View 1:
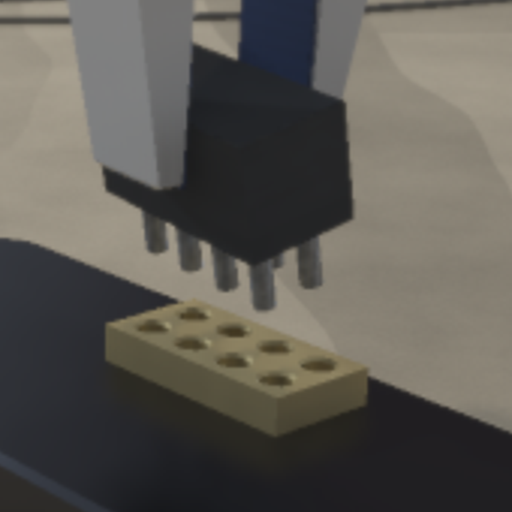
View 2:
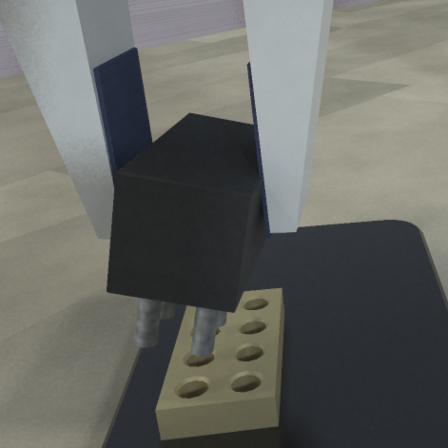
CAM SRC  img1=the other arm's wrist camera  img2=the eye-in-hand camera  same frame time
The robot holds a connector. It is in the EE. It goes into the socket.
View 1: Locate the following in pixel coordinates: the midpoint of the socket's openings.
[233, 344]
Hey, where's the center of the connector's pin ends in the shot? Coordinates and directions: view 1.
[232, 265]
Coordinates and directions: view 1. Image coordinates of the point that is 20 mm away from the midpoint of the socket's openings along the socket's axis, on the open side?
[241, 206]
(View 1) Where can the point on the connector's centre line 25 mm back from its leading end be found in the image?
[213, 101]
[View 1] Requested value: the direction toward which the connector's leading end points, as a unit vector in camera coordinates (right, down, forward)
[0.18, 0.85, 0.50]
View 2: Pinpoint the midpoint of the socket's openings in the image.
[227, 340]
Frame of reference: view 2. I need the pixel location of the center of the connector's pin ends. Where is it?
[196, 305]
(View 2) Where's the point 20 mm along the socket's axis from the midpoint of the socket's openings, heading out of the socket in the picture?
[212, 234]
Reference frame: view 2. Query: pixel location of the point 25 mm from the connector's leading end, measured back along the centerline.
[214, 158]
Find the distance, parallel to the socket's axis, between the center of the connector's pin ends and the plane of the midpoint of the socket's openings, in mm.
10 mm
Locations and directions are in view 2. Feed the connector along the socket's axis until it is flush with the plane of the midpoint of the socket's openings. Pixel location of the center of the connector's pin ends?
[204, 357]
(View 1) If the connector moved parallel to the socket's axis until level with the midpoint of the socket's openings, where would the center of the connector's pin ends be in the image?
[228, 330]
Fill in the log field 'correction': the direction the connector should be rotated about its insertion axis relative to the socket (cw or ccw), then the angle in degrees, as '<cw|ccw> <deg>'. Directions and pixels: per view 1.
ccw 7
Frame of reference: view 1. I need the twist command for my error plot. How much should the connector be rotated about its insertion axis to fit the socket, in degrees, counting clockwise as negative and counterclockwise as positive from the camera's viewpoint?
7°
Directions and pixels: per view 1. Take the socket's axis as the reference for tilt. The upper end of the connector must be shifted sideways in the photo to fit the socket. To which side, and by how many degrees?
Right, 8°
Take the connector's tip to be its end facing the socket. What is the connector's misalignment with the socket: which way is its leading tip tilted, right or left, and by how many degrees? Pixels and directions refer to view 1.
Right, 8 degrees
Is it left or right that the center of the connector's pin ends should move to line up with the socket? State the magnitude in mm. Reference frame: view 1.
Right, 1 mm
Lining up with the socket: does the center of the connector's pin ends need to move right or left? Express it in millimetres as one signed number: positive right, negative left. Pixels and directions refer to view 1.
1
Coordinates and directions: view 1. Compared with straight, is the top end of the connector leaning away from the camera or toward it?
Toward
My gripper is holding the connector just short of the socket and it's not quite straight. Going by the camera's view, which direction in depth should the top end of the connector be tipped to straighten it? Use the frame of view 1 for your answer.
Away from the camera
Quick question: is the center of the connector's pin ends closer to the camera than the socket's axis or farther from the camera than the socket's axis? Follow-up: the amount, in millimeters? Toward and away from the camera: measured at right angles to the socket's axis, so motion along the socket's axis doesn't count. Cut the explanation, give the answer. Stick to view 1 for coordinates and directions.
Farther, 5 mm
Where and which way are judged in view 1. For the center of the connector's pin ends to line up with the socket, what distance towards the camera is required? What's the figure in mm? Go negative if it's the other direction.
5
